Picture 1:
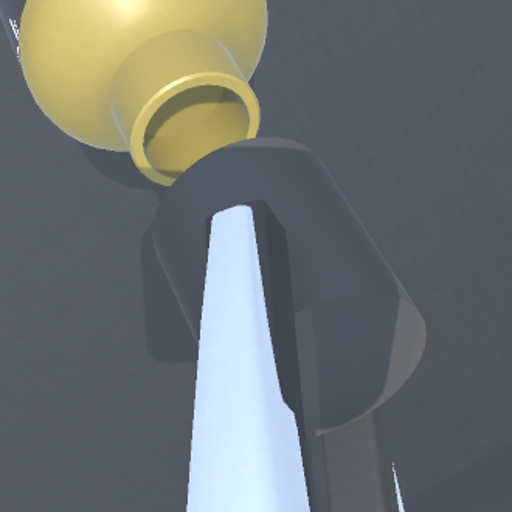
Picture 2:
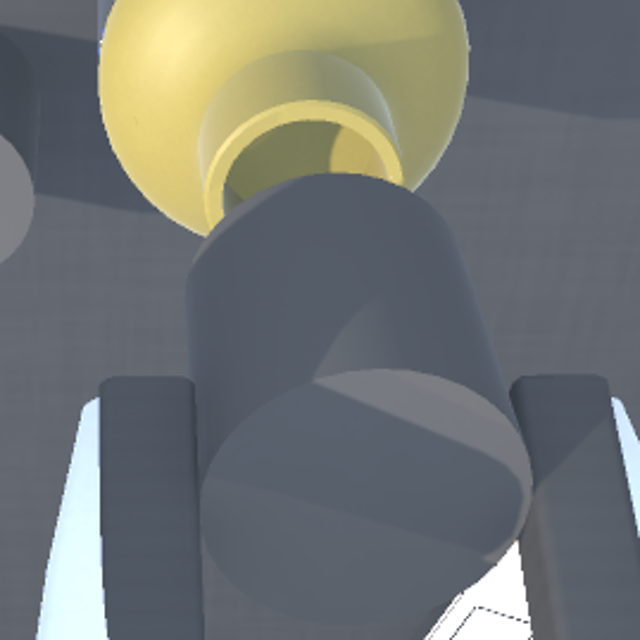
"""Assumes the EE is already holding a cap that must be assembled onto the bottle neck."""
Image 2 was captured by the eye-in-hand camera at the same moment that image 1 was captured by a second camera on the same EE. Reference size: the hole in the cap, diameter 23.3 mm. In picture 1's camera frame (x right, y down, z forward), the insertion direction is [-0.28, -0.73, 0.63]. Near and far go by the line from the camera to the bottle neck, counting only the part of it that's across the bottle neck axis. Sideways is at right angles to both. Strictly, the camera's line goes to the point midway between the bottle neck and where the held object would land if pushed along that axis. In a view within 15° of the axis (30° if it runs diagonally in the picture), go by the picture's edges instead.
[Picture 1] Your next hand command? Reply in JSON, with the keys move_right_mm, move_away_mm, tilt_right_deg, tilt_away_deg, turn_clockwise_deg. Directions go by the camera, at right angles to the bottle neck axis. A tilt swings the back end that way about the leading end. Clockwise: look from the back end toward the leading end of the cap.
{"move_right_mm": -0.1, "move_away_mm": 0.1, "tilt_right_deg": 0, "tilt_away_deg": 0, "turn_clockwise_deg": 0}
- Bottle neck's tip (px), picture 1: (196, 133)
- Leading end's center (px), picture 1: (241, 213)
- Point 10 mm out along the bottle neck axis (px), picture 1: (217, 172)
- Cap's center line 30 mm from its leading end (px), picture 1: (322, 364)
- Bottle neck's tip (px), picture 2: (305, 196)
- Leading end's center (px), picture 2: (324, 297)
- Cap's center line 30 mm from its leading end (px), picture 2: (362, 495)
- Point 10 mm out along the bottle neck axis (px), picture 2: (314, 245)
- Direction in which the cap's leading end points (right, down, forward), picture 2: [0.00, -0.64, 0.77]
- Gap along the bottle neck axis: 19.9 mm
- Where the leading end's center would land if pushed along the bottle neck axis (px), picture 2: (304, 194)
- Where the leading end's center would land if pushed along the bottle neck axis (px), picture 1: (197, 132)
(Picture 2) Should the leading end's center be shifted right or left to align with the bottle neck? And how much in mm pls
Right, 0.1 mm
